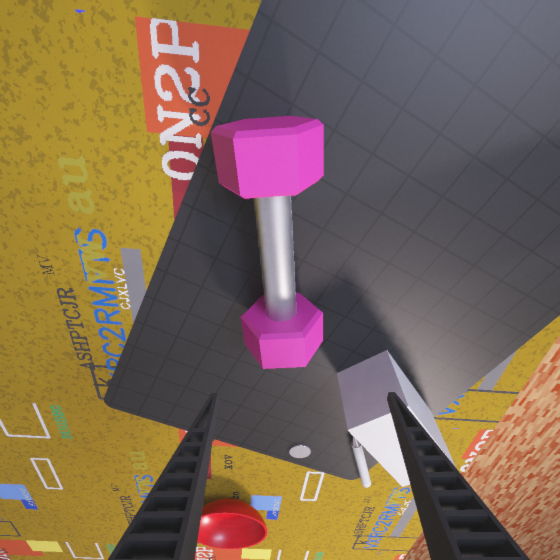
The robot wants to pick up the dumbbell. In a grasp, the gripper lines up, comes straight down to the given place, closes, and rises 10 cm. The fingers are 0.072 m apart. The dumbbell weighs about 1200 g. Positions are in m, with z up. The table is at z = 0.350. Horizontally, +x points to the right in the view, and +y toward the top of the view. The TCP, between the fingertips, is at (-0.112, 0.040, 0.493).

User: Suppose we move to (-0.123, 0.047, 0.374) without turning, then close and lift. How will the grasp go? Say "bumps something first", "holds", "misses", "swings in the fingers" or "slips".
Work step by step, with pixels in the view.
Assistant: Open fingertips: (228, 254) and (329, 253)
Their height above the table: 0.024 m
Way in: clear.
The fingers overlap it by 0.016 m from their tips.
Width at the pads: 0.024 m
Once gripped, the pads press on it head-on.
Weight: about 1200 g
Center of mass: (276, 255), 0.001 m horizontally from the middle of where it's gripped
The pads can hold that.
Answer: holds

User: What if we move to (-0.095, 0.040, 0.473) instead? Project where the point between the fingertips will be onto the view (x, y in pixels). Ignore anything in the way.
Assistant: (337, 362)

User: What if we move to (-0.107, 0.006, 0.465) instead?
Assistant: (308, 396)

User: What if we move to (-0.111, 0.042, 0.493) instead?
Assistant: (305, 393)

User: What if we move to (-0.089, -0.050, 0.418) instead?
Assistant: (323, 394)

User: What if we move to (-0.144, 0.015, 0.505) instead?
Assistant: (229, 458)

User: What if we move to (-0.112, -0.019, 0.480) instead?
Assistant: (297, 449)

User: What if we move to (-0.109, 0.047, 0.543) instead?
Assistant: (327, 525)
